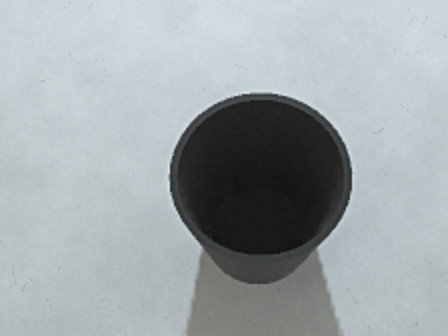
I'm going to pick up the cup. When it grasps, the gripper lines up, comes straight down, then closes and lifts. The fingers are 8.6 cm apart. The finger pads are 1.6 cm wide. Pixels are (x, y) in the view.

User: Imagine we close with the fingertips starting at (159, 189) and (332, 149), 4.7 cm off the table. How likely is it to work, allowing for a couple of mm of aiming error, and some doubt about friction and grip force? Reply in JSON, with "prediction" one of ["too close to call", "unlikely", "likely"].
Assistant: {"prediction": "likely"}
